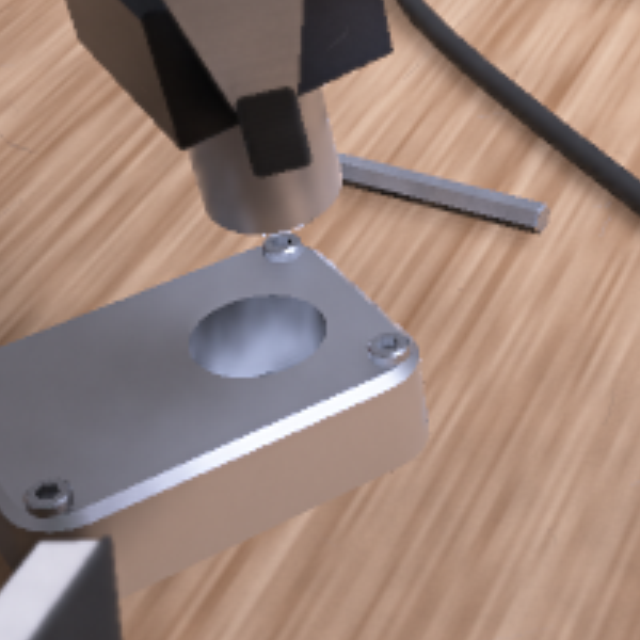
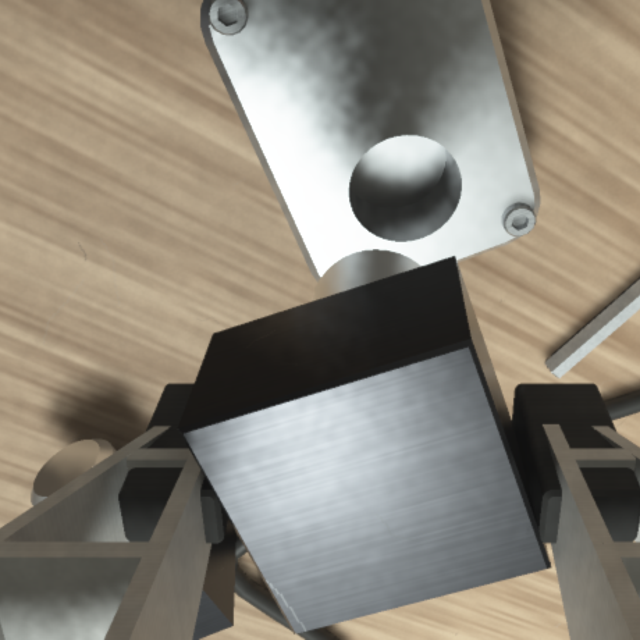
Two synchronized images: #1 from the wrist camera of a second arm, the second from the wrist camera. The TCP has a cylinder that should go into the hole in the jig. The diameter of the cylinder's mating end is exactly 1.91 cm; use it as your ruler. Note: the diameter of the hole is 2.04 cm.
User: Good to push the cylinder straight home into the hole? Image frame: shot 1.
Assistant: Not yet. Tilt the cylinder's tail end 4° to the right and 7° further from the camera, pivoting on its tip. Move the cylinder 6 mm to the left and 9 mm further from the camera. Then guide it straight in.
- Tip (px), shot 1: (275, 198)
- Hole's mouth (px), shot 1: (258, 335)
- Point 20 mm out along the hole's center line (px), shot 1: (236, 223)
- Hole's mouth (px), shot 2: (405, 190)
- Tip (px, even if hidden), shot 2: (376, 302)
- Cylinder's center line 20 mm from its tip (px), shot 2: (375, 372)
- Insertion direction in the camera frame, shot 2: [-0.12, -0.51, 0.85]
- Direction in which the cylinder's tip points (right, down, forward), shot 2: [0.00, -0.45, 0.89]
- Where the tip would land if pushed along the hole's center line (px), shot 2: (357, 221)
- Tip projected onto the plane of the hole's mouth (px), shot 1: (304, 361)
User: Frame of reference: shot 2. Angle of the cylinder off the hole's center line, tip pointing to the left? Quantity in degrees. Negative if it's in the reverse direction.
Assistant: -6
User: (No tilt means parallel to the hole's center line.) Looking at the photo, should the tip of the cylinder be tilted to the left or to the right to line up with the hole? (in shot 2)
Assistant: To the left.
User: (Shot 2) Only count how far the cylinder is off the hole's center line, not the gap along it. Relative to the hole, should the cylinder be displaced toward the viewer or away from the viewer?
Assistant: Toward the viewer
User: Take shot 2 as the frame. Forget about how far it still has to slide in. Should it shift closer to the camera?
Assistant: Yes
